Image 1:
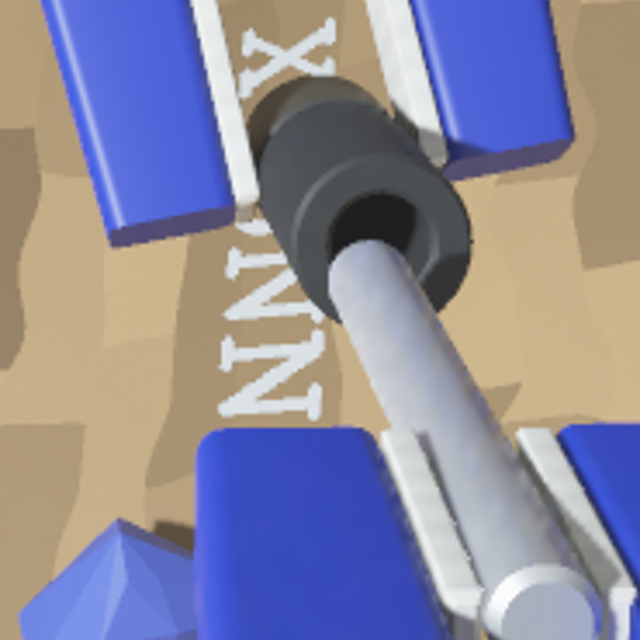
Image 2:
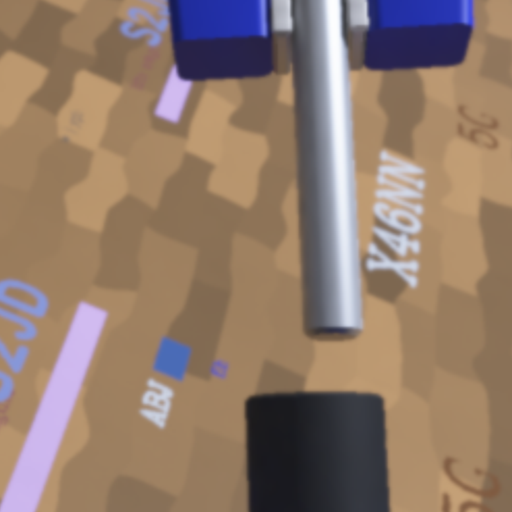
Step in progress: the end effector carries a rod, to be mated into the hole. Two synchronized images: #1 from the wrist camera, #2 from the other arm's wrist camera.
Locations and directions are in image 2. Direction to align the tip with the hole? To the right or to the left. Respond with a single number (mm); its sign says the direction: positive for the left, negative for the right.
+2

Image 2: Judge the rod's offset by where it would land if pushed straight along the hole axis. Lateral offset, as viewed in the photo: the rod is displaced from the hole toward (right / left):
Right

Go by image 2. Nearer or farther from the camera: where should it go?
nearer

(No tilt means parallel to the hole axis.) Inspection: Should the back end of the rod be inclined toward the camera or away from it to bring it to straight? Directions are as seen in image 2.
The back end should be inclined 4° toward the camera.

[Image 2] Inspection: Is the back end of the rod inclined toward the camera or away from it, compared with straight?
The back end is inclined 4° away from the camera.

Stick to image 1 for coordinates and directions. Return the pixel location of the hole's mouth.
[382, 245]

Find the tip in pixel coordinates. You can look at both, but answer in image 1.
[367, 277]

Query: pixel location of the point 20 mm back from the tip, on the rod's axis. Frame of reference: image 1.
[429, 397]

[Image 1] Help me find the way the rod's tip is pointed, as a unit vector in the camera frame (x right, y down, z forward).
[-0.02, -0.13, 0.99]

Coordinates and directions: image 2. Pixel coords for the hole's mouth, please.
[313, 396]

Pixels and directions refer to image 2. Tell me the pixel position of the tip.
[333, 337]

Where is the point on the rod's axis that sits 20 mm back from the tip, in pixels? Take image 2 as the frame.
[323, 131]

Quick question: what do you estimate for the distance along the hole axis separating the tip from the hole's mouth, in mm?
5

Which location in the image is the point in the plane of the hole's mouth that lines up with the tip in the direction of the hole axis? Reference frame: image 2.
[335, 396]

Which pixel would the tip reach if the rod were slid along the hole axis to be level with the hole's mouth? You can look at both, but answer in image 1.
[353, 255]
